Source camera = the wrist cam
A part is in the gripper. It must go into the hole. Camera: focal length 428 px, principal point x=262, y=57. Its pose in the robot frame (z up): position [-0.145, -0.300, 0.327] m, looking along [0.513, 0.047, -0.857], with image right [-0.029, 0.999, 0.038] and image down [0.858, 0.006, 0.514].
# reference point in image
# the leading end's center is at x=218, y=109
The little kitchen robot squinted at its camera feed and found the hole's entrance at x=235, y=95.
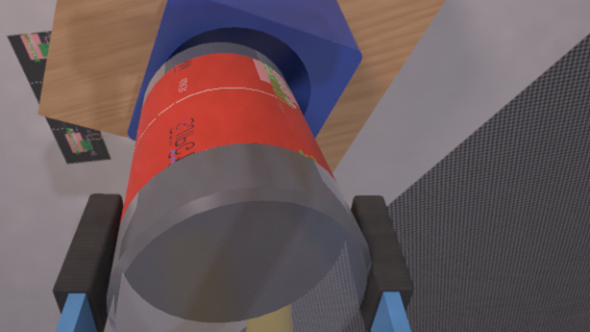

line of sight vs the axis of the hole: 36°

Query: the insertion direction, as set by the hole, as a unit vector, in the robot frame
[0.00, 0.00, -1.00]
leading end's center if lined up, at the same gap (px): x=234, y=109
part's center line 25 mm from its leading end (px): x=222, y=140

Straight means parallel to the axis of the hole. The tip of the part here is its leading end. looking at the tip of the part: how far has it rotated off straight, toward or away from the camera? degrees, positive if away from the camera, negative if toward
+9°

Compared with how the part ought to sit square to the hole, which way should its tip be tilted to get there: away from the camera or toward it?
Toward it
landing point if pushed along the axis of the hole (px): x=219, y=95

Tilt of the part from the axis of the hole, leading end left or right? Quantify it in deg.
7° left

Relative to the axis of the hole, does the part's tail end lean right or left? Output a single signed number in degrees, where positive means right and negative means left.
7

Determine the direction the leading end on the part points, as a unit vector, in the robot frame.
[0.15, -0.12, -0.98]
